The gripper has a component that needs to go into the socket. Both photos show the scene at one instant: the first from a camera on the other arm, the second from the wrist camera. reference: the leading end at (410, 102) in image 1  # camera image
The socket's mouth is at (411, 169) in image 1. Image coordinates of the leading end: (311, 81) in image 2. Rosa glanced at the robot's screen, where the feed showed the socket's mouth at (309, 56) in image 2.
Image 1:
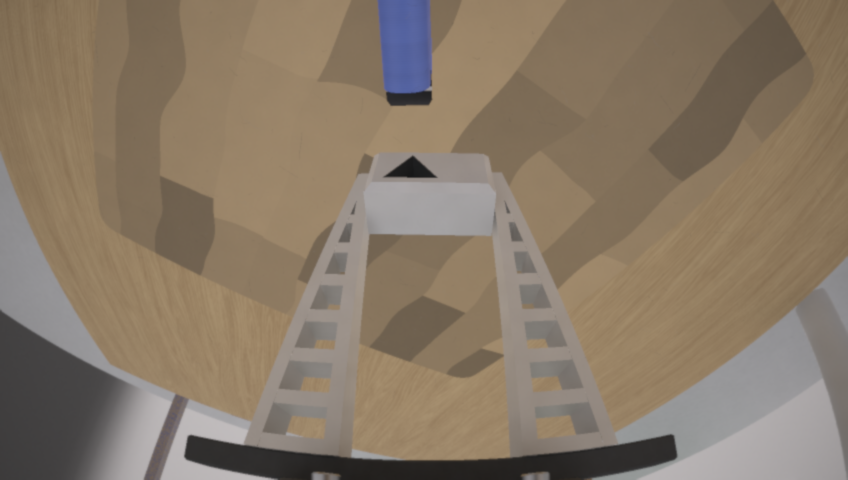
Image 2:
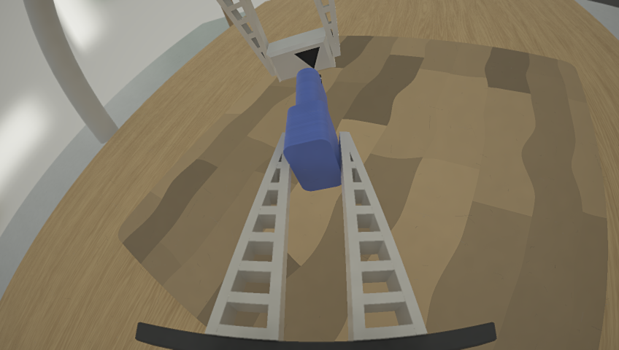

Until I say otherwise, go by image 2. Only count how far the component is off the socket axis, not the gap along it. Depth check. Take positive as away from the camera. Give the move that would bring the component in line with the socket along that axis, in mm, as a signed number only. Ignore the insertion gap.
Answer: -4.8
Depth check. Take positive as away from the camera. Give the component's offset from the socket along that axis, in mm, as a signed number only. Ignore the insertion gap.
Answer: +4.8
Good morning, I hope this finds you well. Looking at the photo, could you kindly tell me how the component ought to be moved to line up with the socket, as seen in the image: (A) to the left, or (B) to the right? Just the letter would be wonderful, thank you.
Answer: A
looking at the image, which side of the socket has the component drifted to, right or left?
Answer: right
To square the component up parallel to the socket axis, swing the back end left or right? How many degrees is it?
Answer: 1° left
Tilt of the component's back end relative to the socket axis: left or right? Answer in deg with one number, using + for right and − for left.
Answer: +1
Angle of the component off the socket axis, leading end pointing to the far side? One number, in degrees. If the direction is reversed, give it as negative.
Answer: 0
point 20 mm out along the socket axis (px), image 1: (409, 101)
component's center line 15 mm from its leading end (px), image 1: (407, 47)
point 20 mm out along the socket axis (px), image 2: (308, 75)
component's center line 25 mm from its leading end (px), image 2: (313, 111)
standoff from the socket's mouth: 18.0 mm
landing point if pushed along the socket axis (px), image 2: (311, 63)
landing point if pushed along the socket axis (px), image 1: (412, 161)
